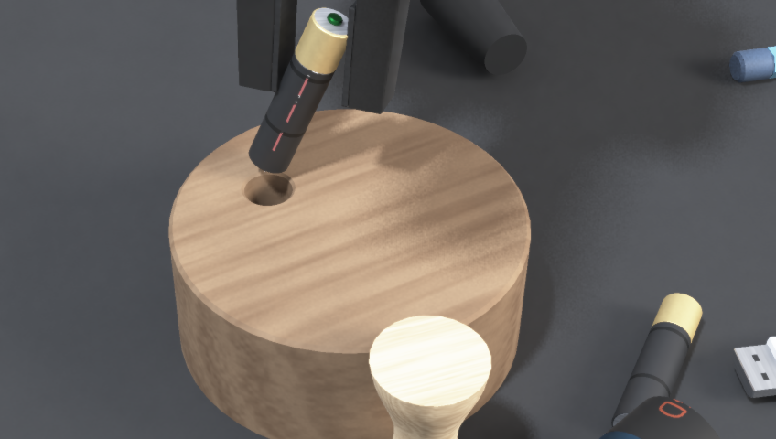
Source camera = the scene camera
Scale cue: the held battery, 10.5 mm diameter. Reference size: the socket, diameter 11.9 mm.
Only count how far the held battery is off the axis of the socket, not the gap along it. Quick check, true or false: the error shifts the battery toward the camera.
False
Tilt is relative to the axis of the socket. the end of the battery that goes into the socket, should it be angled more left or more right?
right
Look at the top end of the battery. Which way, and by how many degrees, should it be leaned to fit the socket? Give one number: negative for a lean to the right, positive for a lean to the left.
+22°
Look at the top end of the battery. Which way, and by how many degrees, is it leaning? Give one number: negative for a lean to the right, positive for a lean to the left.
-22°
